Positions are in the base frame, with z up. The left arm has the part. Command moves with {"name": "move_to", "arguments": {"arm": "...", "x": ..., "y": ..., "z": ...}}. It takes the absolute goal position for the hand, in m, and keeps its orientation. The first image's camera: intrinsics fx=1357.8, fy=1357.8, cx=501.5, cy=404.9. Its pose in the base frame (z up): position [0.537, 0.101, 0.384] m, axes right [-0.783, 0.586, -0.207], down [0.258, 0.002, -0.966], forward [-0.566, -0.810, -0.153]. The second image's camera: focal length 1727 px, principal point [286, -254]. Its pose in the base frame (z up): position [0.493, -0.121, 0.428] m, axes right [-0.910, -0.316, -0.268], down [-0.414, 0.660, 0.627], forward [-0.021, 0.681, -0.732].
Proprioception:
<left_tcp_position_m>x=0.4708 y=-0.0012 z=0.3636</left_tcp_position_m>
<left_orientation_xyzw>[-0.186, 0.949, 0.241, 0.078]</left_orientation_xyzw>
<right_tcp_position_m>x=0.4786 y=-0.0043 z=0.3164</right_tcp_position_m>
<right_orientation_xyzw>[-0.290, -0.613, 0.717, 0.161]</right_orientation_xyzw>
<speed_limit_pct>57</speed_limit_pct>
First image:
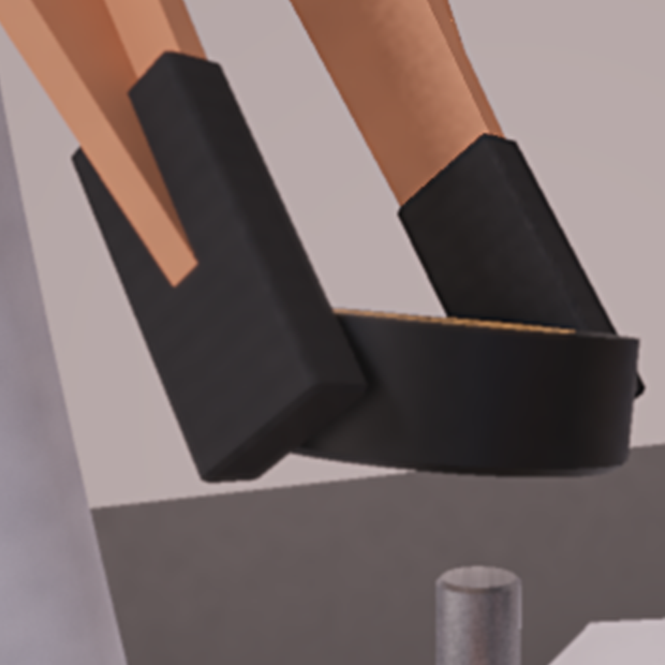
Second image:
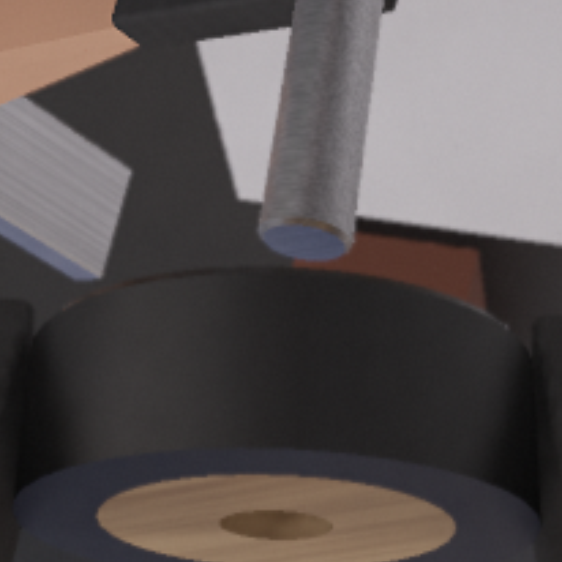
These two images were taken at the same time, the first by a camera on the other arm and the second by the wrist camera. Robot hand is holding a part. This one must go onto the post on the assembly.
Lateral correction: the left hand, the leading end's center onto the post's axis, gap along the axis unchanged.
{"name": "move_to", "arguments": {"arm": "left", "x": 0.4690, "y": 0.0043, "z": 0.3626}}

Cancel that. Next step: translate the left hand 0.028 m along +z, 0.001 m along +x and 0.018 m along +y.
{"name": "move_to", "arguments": {"arm": "left", "x": 0.4718, "y": 0.0168, "z": 0.3916}}
